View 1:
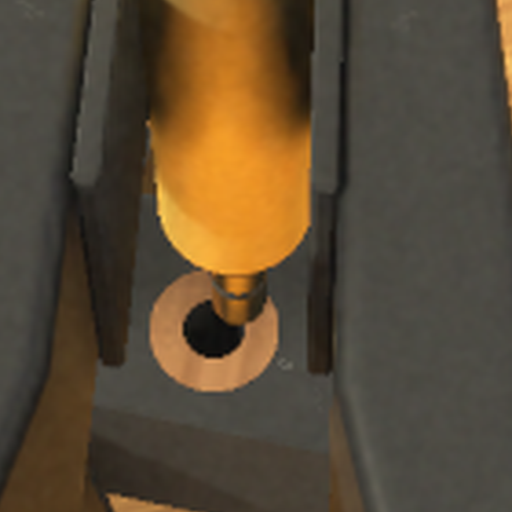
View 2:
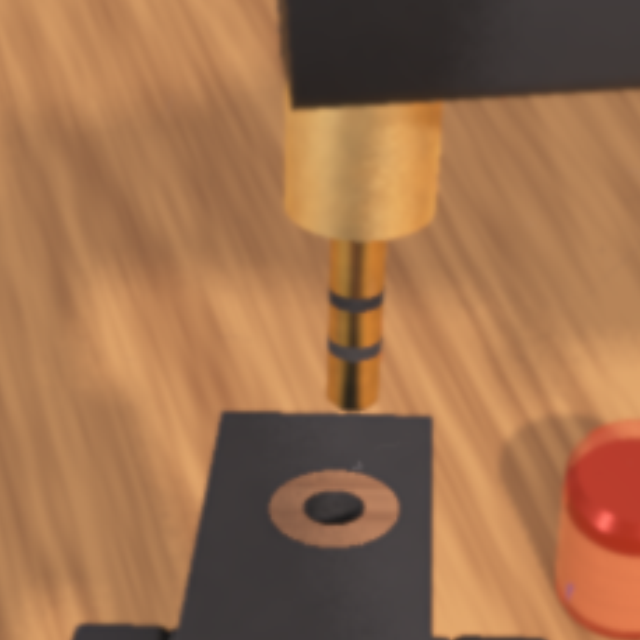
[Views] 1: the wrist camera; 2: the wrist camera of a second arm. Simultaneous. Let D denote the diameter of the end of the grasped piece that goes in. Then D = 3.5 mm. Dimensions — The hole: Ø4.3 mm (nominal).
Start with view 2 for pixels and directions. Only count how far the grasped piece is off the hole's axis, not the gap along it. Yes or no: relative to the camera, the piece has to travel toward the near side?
Yes

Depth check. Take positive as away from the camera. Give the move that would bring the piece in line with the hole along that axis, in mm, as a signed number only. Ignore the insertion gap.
-2

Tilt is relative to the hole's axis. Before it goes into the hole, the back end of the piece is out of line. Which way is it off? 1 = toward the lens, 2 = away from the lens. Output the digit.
1
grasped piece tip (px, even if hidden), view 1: (239, 302)
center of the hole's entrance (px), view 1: (214, 329)
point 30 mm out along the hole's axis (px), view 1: (216, 100)
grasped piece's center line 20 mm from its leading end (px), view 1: (233, 154)
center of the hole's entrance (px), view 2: (334, 507)
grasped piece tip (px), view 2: (352, 402)
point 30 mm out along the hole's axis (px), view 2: (333, 69)
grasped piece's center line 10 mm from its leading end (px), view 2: (357, 265)
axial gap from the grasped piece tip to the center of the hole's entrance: 7 mm
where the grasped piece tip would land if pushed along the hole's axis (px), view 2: (351, 492)
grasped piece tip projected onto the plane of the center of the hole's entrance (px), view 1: (238, 349)
